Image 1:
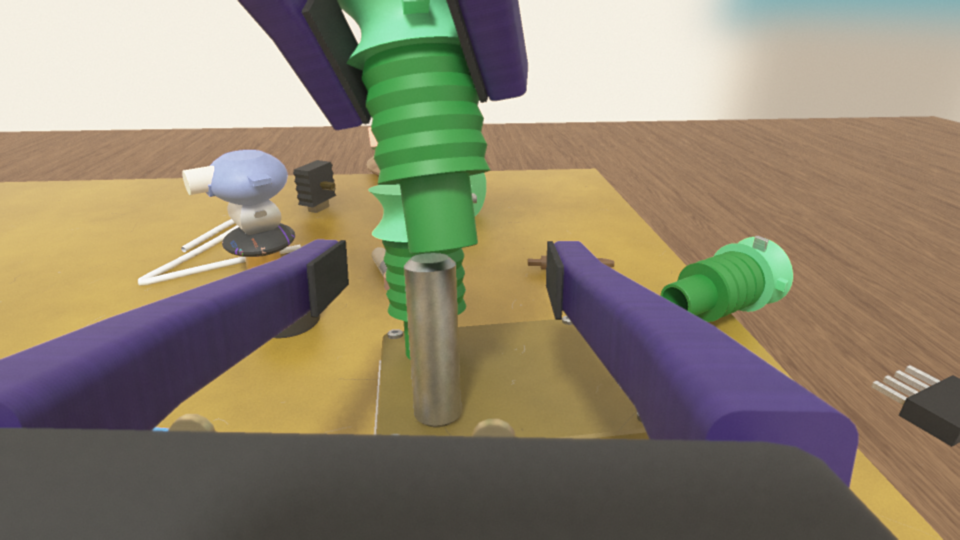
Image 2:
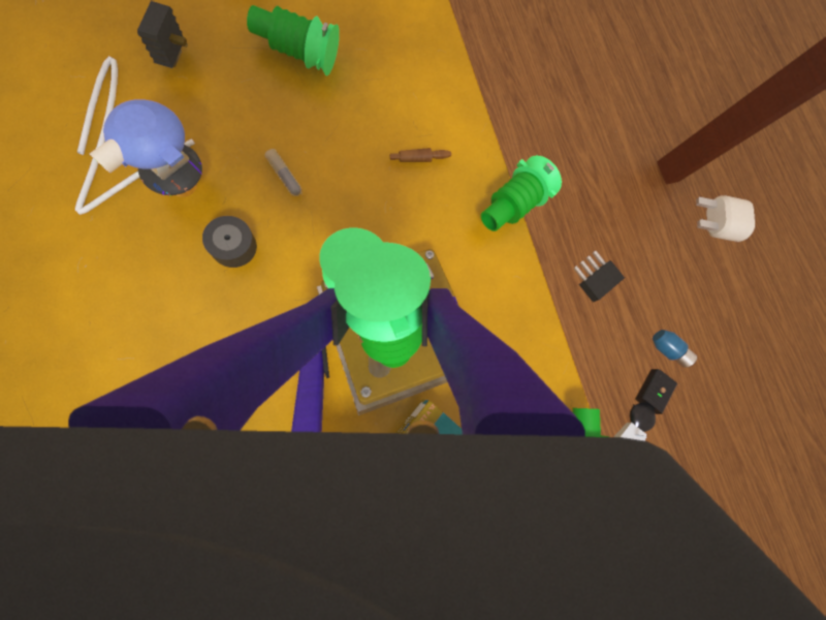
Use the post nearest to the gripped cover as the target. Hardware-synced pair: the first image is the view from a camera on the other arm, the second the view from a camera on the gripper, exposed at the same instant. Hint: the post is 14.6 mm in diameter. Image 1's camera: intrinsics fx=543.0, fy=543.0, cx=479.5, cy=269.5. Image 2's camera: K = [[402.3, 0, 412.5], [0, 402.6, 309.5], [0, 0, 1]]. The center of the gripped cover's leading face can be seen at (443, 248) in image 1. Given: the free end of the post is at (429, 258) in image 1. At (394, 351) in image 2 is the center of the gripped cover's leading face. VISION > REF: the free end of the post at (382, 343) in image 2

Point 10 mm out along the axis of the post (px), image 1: (427, 223)
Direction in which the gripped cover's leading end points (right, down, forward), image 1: [0.13, 0.99, 0.11]
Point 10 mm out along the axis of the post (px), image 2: (383, 338)
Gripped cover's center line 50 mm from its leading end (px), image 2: (385, 300)
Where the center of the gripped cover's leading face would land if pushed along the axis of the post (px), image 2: (393, 353)
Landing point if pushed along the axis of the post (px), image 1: (444, 263)

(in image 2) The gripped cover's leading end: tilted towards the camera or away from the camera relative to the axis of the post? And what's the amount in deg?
Towards, 7 deg

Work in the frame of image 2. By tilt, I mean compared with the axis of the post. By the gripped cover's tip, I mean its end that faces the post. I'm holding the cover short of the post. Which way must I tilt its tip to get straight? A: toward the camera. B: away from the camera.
B

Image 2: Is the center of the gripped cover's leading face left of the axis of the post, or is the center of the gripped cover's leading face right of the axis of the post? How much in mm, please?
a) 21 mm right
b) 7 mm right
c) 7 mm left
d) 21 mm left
b

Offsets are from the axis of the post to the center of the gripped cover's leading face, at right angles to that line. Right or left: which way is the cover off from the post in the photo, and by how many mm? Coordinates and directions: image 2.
Right, 7 mm

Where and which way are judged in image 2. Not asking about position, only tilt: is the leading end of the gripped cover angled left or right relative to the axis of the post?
Right

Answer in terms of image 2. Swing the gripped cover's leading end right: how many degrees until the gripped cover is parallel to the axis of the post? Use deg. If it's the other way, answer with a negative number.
-9

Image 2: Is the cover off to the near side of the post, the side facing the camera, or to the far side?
near

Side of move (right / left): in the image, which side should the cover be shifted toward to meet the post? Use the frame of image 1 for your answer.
Left

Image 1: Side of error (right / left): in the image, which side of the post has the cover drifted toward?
Right

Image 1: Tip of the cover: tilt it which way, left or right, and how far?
5° to the left
